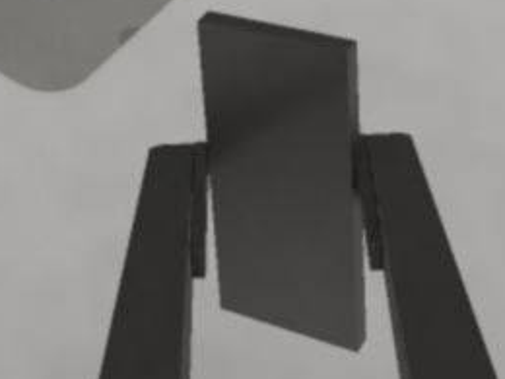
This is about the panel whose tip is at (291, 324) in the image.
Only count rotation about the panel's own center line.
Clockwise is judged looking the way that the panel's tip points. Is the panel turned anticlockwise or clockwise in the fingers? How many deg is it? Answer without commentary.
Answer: Clockwise, 28°
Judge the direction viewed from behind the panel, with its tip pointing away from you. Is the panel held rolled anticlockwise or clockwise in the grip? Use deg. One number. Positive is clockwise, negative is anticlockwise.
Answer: 28
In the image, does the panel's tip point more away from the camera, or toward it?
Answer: Away
